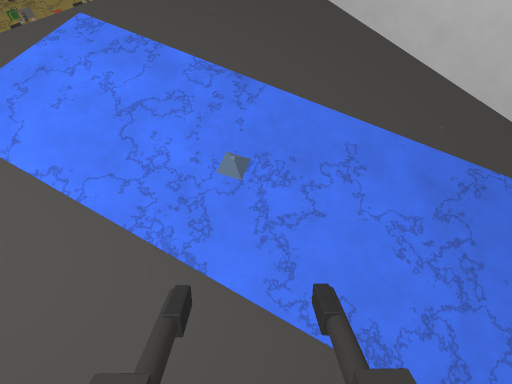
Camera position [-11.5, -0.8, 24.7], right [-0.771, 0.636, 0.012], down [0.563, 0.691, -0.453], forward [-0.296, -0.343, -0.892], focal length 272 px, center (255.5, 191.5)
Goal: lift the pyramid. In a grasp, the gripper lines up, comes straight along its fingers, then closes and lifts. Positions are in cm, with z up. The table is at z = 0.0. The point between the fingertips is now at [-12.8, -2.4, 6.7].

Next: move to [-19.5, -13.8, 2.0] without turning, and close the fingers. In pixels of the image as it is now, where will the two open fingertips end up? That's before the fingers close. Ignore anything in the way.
[194, 160] and [269, 159]

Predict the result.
The fingers miss it, and close on air.
